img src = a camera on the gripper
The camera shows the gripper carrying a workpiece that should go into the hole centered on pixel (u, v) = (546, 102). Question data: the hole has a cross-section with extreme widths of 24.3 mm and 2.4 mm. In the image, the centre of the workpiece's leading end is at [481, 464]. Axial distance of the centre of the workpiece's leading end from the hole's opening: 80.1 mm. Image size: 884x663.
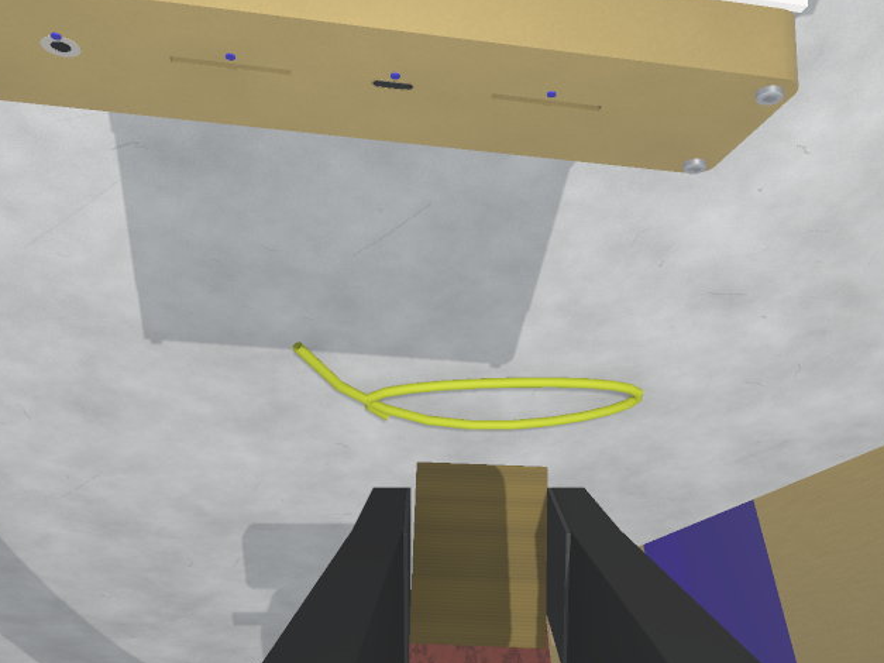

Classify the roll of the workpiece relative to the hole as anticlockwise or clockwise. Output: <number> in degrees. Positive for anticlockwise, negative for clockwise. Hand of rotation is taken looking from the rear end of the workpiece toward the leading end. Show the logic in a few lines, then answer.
Across its leading end, its midline runs from [416, 462] to [547, 467]
Matched to the hole, that would run from [417, 461] to [544, 468]
So it's rolled about 10° anticlockwise
Answer: 10
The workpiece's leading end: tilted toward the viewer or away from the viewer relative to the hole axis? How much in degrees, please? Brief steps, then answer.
If it were straight, the workpiece would be seen about 84° from end-on
It's seen about 84° from end-on
Its rear end leans 84 - 84 = 0°
Answer: 0°
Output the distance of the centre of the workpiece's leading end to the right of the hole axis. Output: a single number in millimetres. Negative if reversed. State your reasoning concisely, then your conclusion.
Leading end at [481, 464], hole at [546, 102]
Gap along the axis ≈ 80.1 mm
Pushed straight in, it lands at [490, 69]
Its miss has a component of 55.9 px to the left
Scale that way ≈ 4.8 px/mm
Offset = 55.9 / 4.8 = 11.6 mm
Answer: -11.6
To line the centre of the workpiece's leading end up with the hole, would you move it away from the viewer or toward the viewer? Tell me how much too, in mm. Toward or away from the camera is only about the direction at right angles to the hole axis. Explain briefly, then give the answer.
Leading end at [481, 464], hole at [546, 102]
Gap along the axis ≈ 80.1 mm
Pushed straight in, it lands at [490, 69]
Its miss has a component of 33.8 px toward the viewer
Scale that way ≈ 2.45 px/mm
Offset = 33.8 / 2.45 = 13.8 mm
Answer: 13.8 mm away
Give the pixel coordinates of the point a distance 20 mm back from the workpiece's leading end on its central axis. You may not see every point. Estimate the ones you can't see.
[478, 576]
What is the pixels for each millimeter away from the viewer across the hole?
2.3
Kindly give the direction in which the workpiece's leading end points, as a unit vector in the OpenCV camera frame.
[0.04, -0.98, 0.21]
